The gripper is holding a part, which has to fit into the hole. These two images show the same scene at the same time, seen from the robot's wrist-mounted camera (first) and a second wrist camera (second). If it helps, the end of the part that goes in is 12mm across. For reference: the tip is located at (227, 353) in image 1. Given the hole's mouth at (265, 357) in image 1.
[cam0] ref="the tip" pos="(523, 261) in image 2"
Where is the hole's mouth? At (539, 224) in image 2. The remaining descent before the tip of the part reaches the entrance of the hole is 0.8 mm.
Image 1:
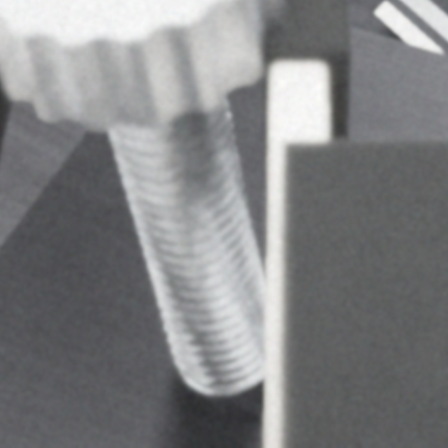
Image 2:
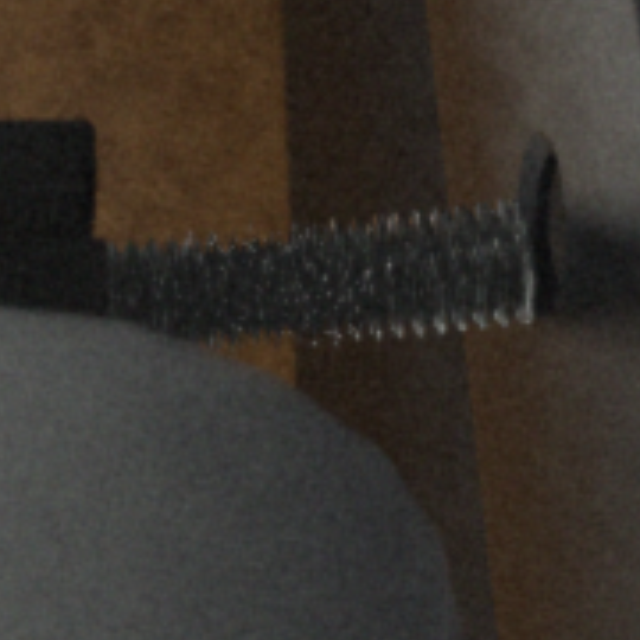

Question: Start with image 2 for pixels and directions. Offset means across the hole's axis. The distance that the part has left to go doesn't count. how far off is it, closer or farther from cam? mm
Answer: farther, 2.9 mm
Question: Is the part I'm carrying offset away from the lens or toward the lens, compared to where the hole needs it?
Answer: It's offset away from the lens.
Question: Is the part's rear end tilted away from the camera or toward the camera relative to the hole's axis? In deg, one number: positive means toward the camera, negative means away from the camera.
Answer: -4
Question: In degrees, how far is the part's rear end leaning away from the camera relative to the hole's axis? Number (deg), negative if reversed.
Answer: +4
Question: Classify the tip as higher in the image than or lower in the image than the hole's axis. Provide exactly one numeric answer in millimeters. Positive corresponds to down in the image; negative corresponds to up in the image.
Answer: +3.3
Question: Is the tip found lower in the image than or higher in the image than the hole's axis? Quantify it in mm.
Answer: Lower, 3.3 mm
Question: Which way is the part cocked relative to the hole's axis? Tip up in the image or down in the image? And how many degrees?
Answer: Up, 5 degrees
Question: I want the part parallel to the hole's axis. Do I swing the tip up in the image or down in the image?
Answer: Down
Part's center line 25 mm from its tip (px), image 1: (192, 214)
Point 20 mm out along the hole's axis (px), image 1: (263, 247)
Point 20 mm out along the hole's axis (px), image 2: (316, 227)
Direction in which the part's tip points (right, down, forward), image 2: [0.99, -0.11, -0.08]
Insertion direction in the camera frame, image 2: [1.00, -0.01, -0.01]
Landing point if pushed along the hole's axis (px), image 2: (532, 261)
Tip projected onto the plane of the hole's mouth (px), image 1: (227, 357)
